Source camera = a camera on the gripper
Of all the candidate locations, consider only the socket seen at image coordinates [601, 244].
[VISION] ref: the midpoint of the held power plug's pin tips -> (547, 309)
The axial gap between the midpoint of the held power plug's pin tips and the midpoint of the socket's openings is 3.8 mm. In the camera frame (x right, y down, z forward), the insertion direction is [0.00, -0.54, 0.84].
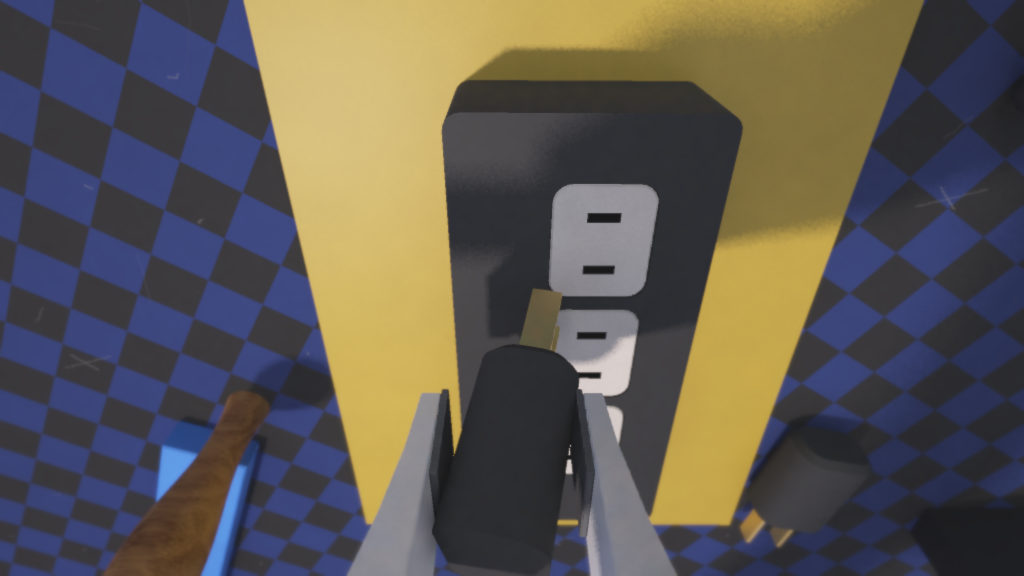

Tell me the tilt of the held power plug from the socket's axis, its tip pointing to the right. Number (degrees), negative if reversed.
+16
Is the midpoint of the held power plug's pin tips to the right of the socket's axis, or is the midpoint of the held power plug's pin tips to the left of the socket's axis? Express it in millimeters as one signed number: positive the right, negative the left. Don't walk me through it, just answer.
-14.2
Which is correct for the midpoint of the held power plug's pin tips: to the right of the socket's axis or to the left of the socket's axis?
Left
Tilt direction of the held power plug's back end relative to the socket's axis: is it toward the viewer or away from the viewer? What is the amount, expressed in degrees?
16° away
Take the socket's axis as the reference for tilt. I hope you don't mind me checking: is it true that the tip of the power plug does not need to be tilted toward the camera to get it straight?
Yes
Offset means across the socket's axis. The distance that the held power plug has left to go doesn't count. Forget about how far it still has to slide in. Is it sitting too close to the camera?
No
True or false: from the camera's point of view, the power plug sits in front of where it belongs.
False
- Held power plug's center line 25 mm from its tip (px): (525, 409)
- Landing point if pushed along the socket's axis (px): (546, 299)
